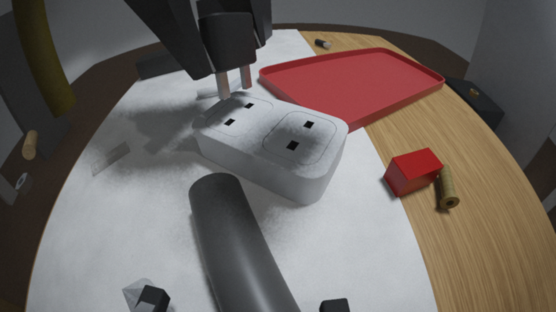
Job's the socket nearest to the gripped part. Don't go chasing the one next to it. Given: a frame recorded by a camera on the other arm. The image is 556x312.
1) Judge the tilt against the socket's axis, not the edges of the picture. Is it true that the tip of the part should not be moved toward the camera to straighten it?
Yes
